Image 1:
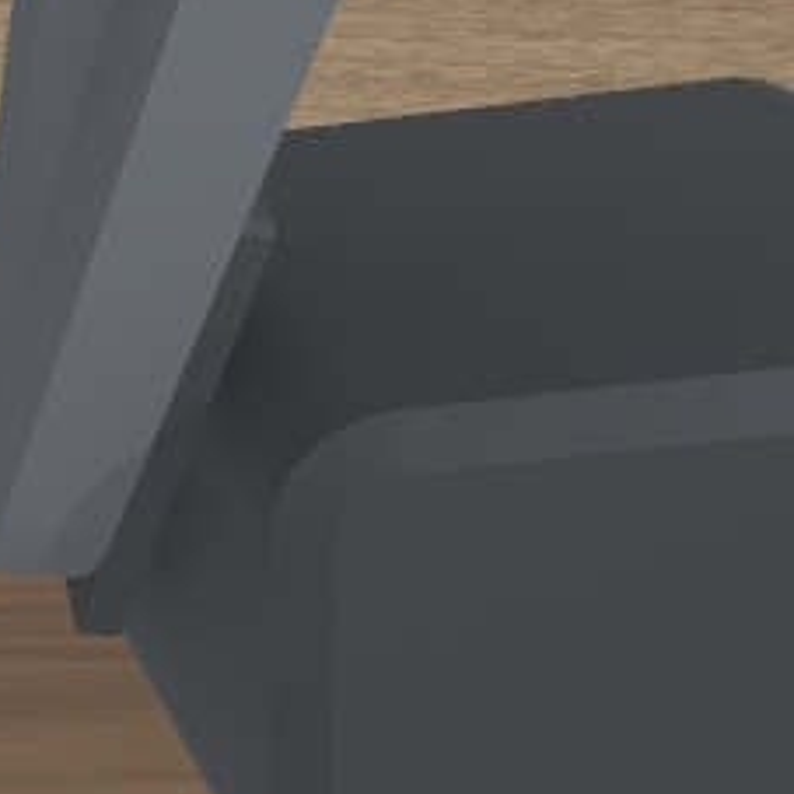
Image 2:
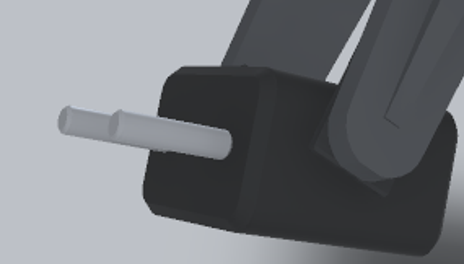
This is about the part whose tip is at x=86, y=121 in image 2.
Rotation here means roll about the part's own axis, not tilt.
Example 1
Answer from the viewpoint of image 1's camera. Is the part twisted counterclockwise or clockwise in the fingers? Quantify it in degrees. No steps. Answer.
11 degrees counterclockwise

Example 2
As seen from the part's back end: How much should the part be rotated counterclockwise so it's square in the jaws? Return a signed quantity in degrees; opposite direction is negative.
-11
